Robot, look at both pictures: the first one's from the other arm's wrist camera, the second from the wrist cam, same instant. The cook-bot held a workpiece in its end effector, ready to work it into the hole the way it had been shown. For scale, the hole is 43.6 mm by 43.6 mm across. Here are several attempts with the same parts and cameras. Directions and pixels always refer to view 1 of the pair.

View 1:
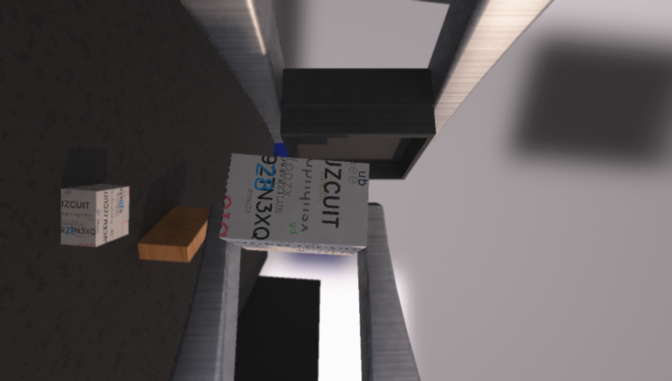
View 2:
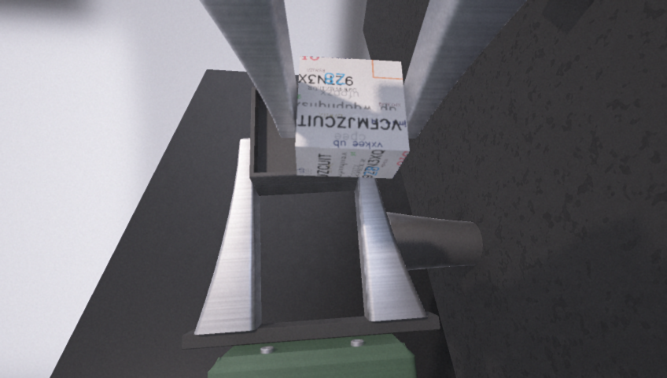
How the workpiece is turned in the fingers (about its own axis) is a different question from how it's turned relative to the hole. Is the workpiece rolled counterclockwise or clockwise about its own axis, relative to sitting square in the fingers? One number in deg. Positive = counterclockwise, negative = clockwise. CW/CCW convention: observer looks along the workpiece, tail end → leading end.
0

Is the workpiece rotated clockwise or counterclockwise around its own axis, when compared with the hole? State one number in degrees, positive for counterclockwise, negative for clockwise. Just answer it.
-4

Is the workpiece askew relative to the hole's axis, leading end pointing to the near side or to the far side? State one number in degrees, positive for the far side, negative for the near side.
0

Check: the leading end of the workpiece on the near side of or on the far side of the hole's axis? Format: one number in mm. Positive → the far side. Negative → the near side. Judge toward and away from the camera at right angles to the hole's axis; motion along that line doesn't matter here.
-11

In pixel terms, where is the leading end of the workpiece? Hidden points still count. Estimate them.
(302, 178)

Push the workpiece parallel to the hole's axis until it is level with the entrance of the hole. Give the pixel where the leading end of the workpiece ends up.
(303, 150)

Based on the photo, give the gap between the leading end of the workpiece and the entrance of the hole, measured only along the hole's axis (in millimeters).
10 mm

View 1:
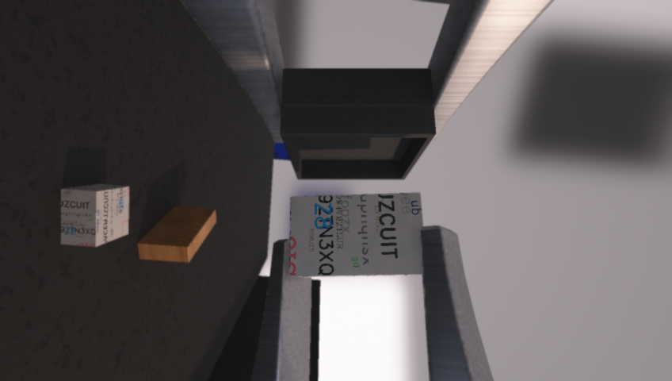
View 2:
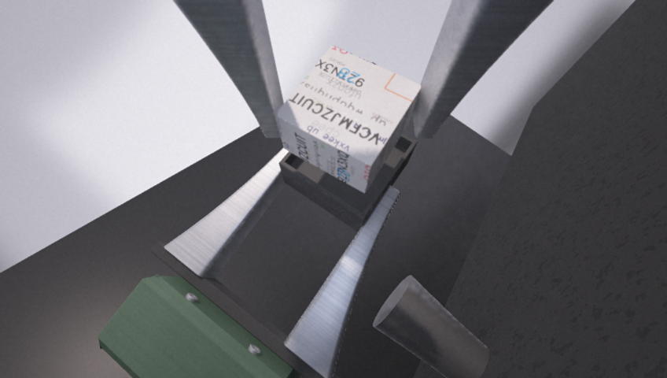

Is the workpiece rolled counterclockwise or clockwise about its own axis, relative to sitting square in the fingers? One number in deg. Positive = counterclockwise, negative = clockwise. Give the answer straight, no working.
-31

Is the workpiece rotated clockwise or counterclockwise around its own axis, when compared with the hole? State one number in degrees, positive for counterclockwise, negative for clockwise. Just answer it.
4

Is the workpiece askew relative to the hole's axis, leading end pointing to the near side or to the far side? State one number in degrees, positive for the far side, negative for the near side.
0

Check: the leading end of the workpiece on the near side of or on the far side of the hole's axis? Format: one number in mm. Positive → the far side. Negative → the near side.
-3

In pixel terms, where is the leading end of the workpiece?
(355, 207)

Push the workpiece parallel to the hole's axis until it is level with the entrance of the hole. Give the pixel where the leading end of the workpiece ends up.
(354, 159)

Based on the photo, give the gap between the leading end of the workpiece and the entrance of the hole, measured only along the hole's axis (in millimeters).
18 mm

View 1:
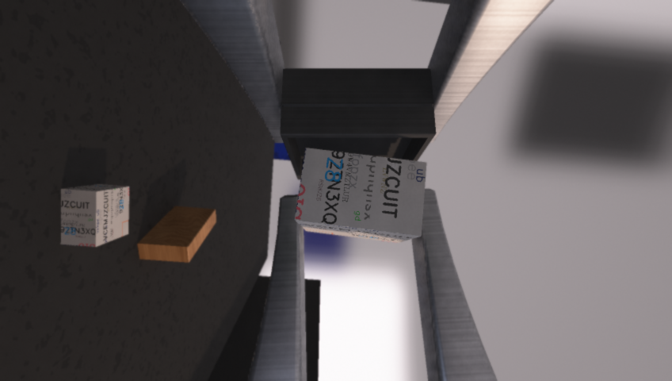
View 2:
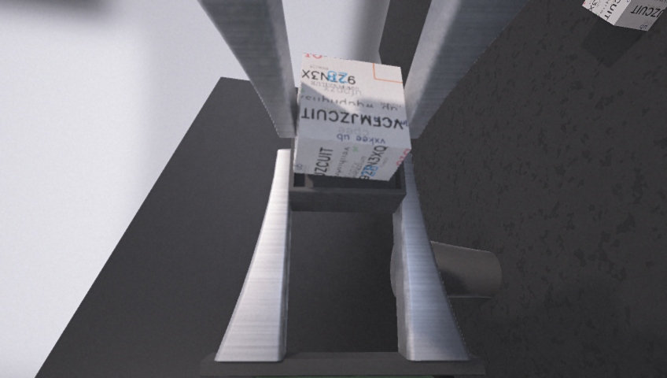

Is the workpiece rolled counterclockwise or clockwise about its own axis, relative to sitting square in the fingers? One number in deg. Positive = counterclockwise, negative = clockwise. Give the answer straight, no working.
0

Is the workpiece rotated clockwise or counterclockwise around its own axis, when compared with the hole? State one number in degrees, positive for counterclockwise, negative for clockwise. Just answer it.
0

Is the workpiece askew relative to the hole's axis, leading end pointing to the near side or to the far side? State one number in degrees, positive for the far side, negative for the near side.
-3

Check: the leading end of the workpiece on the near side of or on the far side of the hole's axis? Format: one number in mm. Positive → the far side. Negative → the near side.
0

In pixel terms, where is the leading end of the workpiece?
(361, 170)

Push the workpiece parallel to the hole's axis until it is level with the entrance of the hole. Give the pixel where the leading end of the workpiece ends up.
(361, 161)

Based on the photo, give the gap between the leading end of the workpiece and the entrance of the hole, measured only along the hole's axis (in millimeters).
4 mm

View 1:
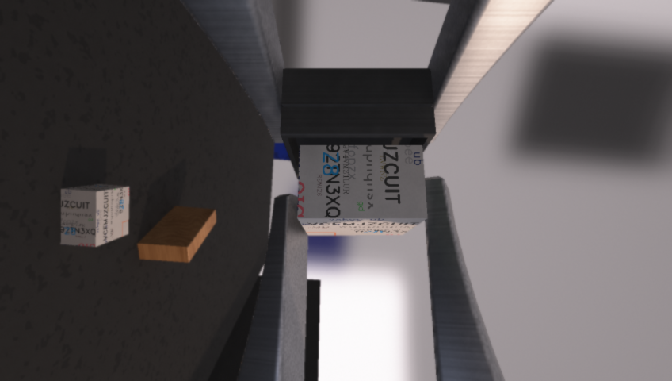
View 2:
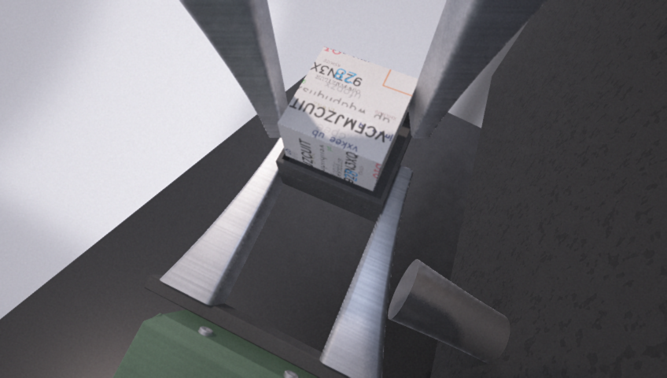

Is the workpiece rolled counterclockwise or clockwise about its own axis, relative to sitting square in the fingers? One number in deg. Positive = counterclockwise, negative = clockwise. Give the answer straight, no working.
-24

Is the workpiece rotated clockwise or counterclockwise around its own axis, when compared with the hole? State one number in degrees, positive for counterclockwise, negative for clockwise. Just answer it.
0

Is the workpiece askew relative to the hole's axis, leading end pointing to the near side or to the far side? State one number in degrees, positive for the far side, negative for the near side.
0

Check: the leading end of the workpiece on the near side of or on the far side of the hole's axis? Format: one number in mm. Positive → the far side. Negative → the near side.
-1

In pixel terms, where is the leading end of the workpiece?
(357, 165)

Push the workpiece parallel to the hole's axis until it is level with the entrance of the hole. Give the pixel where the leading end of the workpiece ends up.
(357, 160)

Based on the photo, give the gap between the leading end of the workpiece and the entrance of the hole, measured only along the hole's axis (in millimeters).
2 mm
